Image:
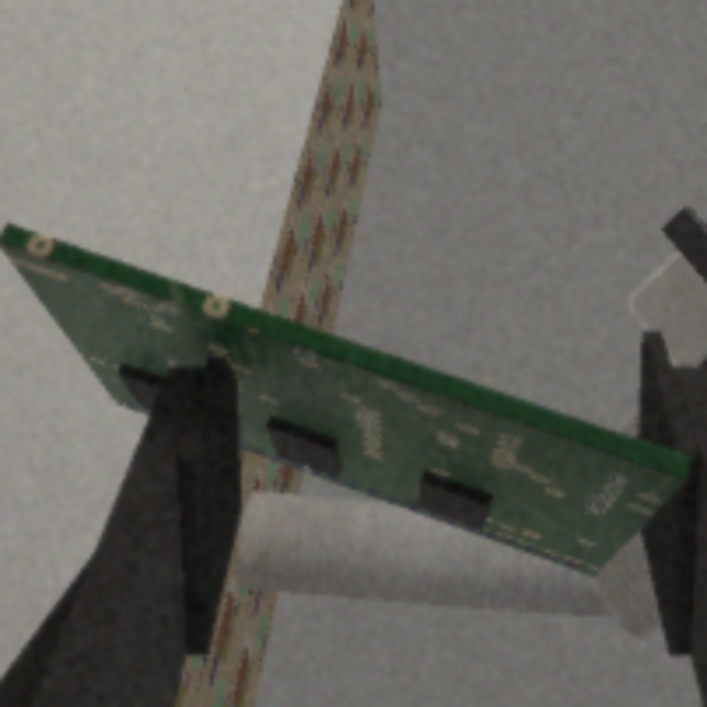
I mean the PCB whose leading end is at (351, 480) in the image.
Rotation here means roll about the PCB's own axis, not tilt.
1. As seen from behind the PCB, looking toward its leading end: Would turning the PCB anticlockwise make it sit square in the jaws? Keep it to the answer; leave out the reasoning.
Yes
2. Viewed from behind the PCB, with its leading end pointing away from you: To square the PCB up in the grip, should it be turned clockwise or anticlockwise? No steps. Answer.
Anticlockwise
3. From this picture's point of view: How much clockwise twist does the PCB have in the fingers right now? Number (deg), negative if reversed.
18
